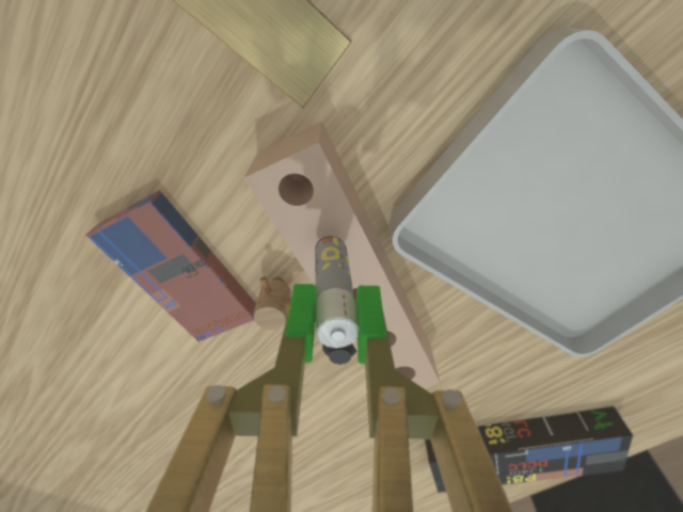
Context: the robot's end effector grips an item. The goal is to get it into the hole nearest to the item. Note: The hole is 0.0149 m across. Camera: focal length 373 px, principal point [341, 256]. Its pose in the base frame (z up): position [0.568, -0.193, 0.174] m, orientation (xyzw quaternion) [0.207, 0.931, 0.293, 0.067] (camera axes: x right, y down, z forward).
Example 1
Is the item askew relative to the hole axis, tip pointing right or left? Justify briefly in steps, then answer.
Tip at [330, 250]
50 mm back along its center line: [337, 333]
If it were straight, that would be at [326, 335]
The difference has a component of 10.9 px right
At about 3.02 px/mm, that's 10.9 / 3.02 = 3.6 mm
Its rear end leans asin(3.6 / 50) = 4° that way, so its tip points left
Answer: Left
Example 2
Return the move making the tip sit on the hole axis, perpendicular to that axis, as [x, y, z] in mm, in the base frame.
[2.4, 4.3, 0.0]
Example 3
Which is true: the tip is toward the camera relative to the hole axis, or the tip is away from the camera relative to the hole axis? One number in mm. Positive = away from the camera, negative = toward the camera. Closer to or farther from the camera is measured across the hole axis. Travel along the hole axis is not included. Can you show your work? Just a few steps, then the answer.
Tip at [330, 250], hole at [330, 249]
Gap along the axis ≈ 7.8 mm
Pushed straight in, it lands at [331, 241]
Its miss has a component of 8.8 px toward the camera
Scale that way ≈ 1.81 px/mm
Offset = 8.8 / 1.81 = 4.9 mm
Answer: -4.9
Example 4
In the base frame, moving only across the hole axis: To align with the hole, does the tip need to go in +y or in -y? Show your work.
Move right ≈ 0.0 mm, along [-0.88, 0.47, 0.00]
Move away from the camera ≈ 4.9 mm, along [0.47, 0.88, 0.00]
y: 0.0 × 0.47 + 4.9 × 0.88 = 4.3 mm
Answer: +y
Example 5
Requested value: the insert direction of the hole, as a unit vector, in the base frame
[0.00, 0.00, -1.00]
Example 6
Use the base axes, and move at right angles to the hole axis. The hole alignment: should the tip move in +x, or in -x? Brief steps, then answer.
Move right ≈ 0.0 mm, along [-0.88, 0.47, 0.00]
Move away from the camera ≈ 4.9 mm, along [0.47, 0.88, 0.00]
x: 0.0 × -0.88 + 4.9 × 0.47 = 2.3 mm
Answer: +x
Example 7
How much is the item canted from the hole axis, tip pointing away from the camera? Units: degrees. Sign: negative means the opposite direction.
1
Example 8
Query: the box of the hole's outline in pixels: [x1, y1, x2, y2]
[314, 236, 346, 262]
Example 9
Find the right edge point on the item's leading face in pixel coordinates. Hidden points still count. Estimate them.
[346, 250]
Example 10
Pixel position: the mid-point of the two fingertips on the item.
[336, 298]
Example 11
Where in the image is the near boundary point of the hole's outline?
[331, 236]
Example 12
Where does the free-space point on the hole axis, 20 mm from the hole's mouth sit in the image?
[329, 276]
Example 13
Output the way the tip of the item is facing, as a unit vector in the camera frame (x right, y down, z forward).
[-0.07, -0.56, 0.82]
